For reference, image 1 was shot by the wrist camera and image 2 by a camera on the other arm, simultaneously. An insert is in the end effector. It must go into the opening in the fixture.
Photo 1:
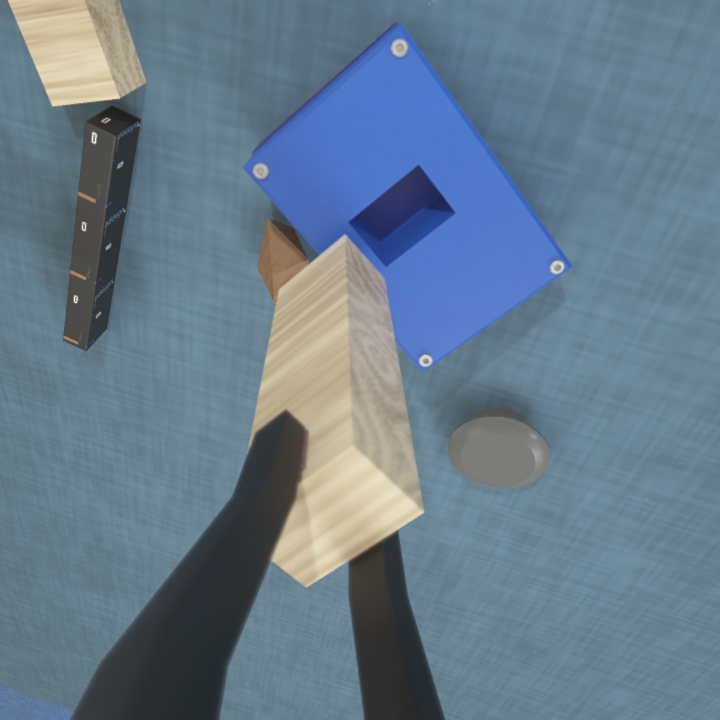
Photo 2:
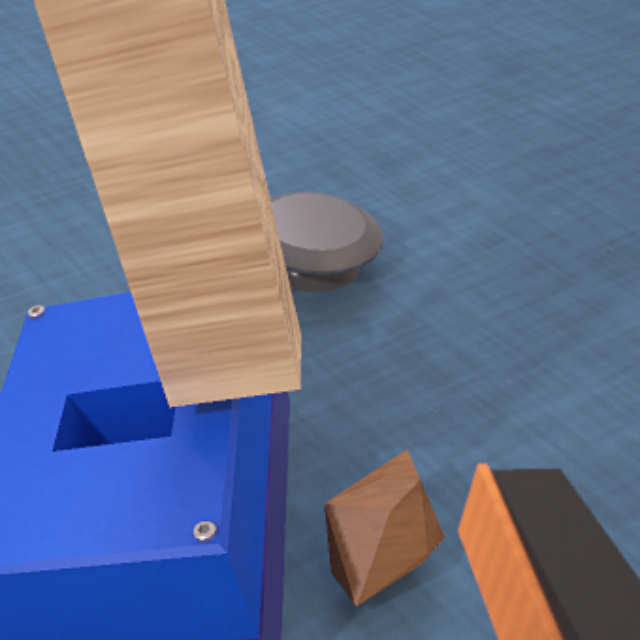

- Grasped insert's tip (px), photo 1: (331, 283)
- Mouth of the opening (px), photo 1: (401, 217)
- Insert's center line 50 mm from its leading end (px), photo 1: (330, 339)
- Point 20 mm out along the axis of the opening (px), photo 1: (405, 231)
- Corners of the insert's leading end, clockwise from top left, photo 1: (279, 289), (345, 234), (384, 278), (319, 330)
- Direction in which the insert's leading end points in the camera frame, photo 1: [-0.02, -0.48, 0.87]
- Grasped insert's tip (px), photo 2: (236, 370)
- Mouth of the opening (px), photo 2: (116, 414)
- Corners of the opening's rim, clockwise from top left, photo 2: (66, 394), (180, 377), (171, 436), (51, 451)
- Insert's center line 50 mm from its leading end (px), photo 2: (193, 216)
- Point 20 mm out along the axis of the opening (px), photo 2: (95, 363)
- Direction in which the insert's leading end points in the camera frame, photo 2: [0.28, 0.76, 0.59]
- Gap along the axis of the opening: 0.009 m
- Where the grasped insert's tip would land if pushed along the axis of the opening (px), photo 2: (243, 394)
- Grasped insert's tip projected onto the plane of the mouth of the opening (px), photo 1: (332, 276)

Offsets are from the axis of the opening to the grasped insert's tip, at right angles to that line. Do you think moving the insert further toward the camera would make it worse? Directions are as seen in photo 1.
No

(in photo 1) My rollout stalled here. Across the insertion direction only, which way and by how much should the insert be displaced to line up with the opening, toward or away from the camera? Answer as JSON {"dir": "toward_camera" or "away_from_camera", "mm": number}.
{"dir": "toward_camera", "mm": 23}

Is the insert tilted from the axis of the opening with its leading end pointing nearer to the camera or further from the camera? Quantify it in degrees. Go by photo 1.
Nearer, 3 deg

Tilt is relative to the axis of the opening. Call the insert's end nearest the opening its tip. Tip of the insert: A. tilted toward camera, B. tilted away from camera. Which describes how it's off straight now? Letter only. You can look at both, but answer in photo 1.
A

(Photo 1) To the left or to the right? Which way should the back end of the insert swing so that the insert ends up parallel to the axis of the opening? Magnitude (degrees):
Left, 1 deg

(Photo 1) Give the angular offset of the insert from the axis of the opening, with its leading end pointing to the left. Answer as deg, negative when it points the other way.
1

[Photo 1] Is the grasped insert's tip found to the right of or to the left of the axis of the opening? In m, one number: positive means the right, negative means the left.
-0.031

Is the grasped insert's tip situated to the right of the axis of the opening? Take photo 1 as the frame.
No
